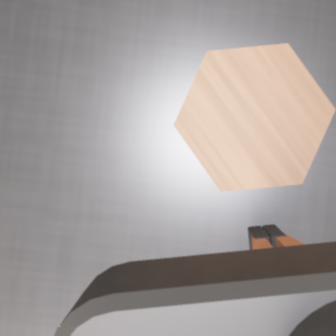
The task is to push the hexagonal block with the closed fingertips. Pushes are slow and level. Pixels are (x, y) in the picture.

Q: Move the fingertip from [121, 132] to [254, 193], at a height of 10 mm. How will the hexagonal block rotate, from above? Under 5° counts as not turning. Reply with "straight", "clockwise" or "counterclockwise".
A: counterclockwise
